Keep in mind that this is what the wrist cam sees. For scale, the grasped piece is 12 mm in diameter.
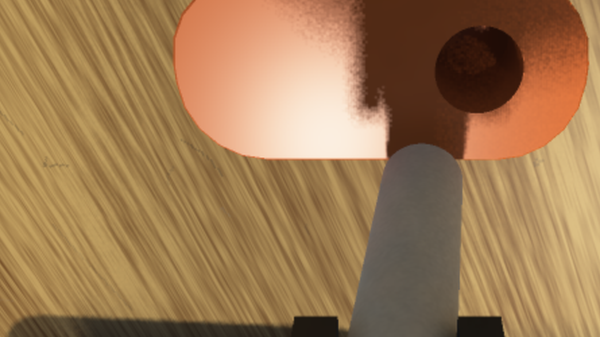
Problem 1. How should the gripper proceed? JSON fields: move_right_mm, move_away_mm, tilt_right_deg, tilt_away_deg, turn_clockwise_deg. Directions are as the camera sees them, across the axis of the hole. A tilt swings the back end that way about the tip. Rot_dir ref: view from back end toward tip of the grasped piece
{"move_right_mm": 10.4, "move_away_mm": -13.1, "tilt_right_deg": 5, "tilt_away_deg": 0, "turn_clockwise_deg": 0}
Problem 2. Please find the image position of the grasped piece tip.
(422, 181)
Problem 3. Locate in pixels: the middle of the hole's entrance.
(479, 70)
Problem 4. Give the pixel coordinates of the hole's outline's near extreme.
(474, 26)
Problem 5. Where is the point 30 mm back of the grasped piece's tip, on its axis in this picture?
(407, 298)
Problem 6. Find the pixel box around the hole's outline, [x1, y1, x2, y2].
[435, 26, 523, 113]
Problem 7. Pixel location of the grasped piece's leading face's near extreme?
(416, 144)
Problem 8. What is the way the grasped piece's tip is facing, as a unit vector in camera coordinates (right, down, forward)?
[0.08, -0.57, 0.81]
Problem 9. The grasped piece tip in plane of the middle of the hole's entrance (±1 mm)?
no
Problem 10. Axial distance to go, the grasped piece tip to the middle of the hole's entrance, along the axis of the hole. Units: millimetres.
5.8 mm
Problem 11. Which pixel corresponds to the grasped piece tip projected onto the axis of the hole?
(482, 84)
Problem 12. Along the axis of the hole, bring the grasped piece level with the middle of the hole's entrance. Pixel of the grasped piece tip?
(421, 164)
